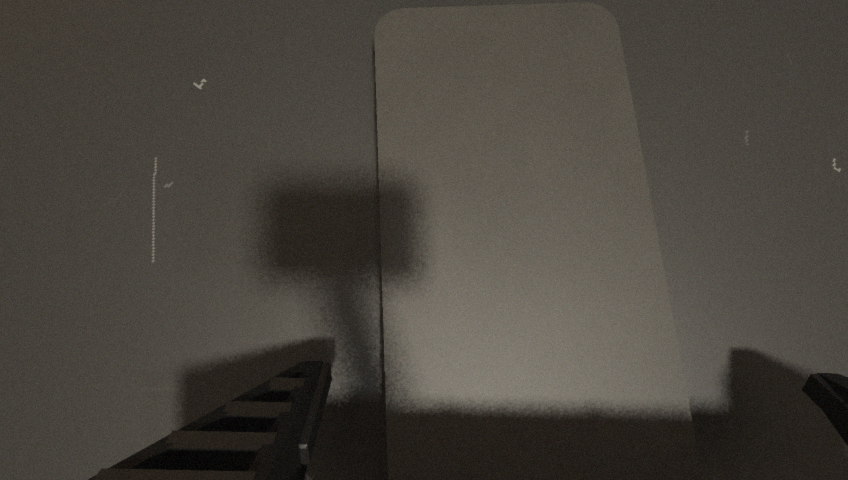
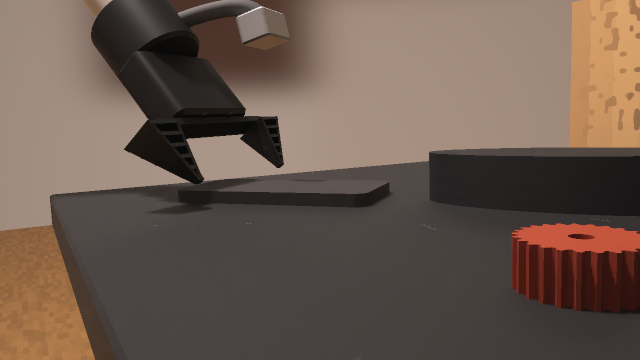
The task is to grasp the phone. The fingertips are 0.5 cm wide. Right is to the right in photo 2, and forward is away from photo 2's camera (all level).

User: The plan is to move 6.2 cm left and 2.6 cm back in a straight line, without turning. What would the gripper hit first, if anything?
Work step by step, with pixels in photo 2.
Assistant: Path of the gripper's tip: (244, 173) to (155, 179)
Height above the table: 1.9 cm to 1.9 cm
Nothing is in the way.
Answer: Nothing
